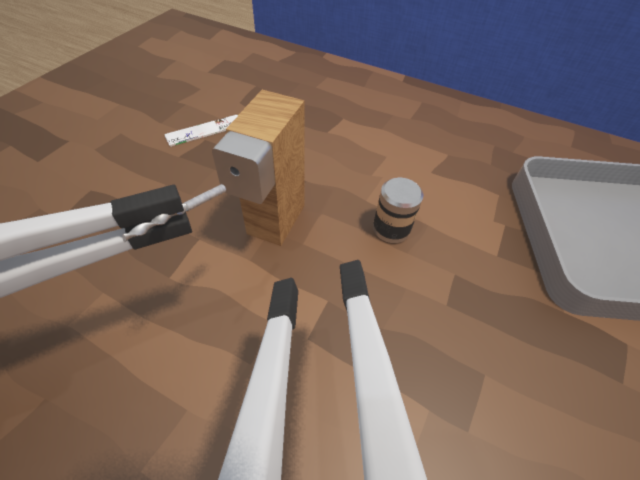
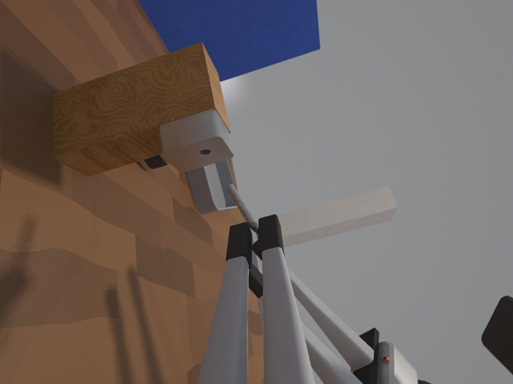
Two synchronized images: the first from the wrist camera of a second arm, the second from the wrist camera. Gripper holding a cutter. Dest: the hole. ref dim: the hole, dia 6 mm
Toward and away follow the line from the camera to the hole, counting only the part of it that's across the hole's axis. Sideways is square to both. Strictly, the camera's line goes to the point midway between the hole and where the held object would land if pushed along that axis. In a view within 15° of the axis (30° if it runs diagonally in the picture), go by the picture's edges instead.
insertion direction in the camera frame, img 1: [0.37, -0.73, 0.57]

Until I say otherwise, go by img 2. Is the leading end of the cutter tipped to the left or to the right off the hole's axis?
left

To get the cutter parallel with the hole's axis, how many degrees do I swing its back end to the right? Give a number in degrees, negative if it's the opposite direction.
-17

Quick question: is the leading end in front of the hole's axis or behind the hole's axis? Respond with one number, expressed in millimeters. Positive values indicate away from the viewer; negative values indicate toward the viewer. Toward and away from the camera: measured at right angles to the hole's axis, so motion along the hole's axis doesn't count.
4.4

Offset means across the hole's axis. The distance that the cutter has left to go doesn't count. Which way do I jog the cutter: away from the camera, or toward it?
toward

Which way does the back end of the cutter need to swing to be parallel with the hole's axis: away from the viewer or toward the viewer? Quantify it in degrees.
away, 13°

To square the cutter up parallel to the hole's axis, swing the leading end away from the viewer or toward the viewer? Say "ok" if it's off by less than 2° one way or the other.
toward
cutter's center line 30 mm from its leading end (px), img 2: (256, 230)
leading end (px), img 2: (229, 186)
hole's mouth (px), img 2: (205, 152)
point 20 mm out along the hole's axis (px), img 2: (211, 185)
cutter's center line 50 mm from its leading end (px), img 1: (140, 230)
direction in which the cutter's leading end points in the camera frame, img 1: [0.46, -0.44, 0.77]

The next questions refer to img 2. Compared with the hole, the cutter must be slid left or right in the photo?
Left

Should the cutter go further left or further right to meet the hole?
left
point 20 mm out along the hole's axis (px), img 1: (215, 195)
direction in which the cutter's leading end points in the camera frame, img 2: [-0.48, -0.73, 0.49]
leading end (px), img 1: (223, 188)
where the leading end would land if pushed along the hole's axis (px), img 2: (222, 153)
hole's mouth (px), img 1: (234, 171)
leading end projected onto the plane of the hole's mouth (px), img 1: (243, 163)

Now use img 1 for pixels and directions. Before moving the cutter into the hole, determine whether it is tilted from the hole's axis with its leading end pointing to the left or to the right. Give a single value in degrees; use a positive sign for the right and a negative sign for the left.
17

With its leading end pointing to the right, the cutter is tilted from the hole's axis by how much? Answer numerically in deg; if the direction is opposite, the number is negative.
17
